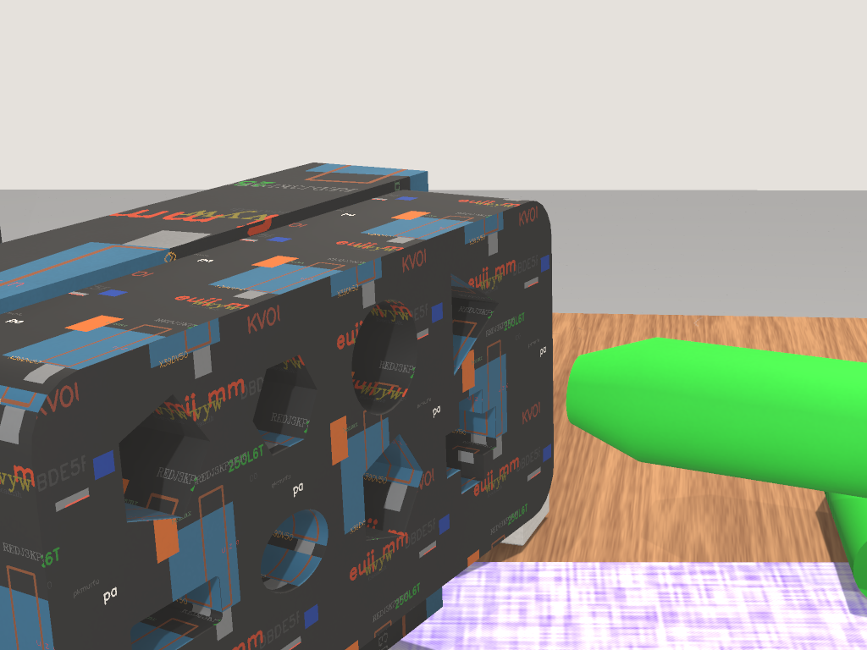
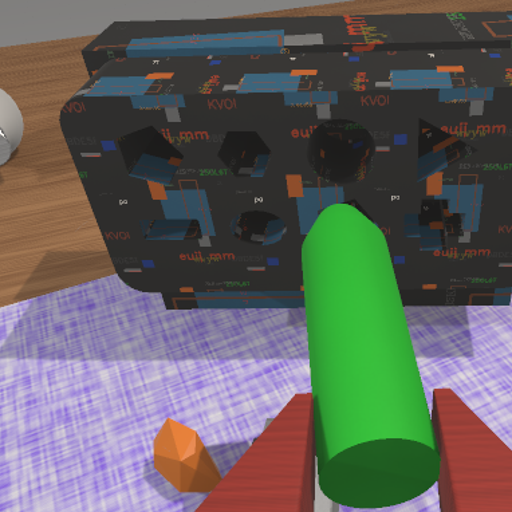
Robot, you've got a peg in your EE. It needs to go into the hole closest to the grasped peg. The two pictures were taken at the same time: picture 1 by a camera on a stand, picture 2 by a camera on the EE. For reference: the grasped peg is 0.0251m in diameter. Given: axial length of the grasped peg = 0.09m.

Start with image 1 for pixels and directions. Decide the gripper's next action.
Swing the peg's back end 8.1° towards the camera, pivoting on its leading end. Shift the peg 0.0019 m towards the camera. Then guide it straight in.
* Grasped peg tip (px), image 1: [577, 389]
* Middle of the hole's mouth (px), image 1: [385, 357]
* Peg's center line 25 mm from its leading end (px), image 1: [699, 406]
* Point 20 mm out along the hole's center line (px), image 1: [463, 369]
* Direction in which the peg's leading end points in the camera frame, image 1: [-0.91, -0.12, 0.39]
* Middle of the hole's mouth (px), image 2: [341, 152]
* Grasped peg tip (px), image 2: [339, 223]
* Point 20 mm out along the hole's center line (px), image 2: [338, 179]
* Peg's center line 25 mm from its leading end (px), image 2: [348, 273]
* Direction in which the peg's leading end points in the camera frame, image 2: [-0.13, -0.68, 0.72]
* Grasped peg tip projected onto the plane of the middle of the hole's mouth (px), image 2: [346, 155]
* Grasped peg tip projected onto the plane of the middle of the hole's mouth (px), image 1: [390, 359]
